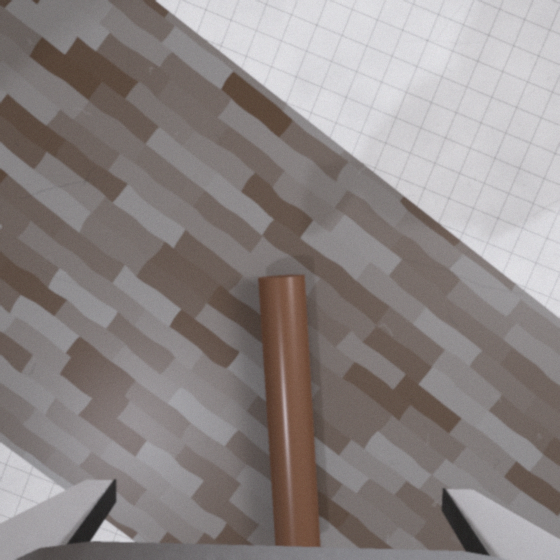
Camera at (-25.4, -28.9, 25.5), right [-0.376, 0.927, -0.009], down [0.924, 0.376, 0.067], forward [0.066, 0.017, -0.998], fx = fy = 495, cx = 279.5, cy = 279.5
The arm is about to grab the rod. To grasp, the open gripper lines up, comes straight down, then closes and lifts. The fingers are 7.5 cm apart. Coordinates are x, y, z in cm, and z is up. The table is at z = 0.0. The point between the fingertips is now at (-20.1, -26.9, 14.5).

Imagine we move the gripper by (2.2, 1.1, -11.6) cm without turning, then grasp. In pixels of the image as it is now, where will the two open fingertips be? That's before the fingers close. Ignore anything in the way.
(205, 419) and (365, 423)

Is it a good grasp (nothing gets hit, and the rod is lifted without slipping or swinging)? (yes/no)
no

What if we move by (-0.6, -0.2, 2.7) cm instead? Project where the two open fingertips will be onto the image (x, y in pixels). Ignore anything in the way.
(68, 529) and (496, 541)
